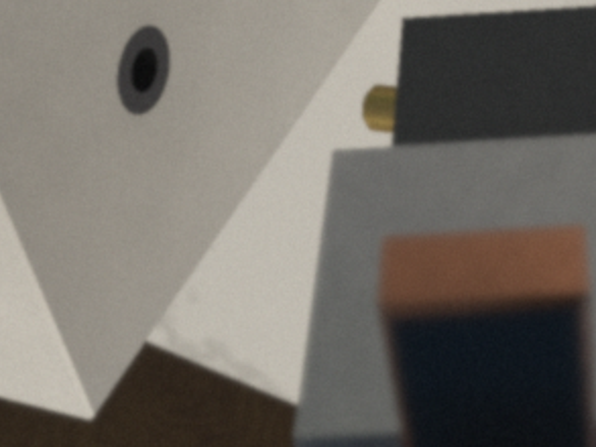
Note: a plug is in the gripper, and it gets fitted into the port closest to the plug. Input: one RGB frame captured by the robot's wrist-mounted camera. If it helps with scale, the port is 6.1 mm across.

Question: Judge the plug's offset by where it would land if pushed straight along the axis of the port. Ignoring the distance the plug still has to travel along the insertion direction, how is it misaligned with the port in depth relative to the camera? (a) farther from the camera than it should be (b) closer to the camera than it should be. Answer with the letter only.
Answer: b
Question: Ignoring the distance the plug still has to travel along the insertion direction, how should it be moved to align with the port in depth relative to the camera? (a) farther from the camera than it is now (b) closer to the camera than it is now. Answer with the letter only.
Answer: a
